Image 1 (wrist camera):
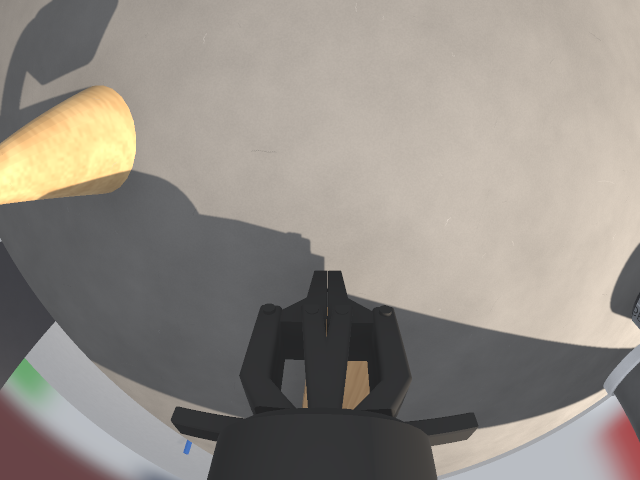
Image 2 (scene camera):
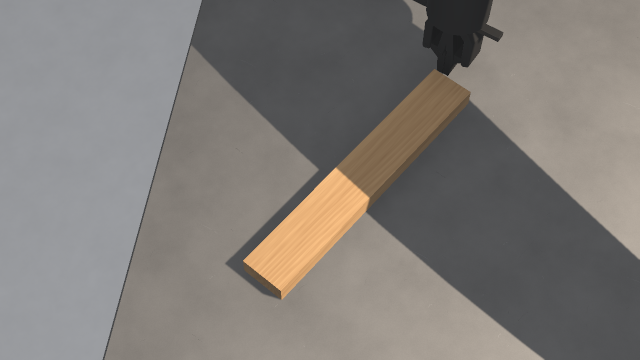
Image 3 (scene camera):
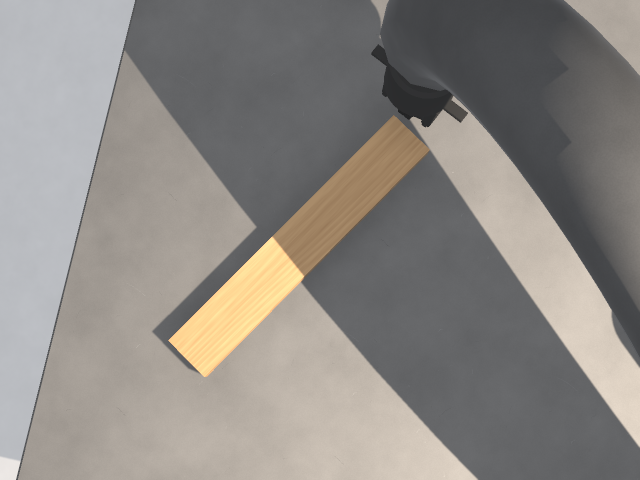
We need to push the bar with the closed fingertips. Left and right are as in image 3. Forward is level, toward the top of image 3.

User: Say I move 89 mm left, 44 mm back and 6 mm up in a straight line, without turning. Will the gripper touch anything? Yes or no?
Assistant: Yes
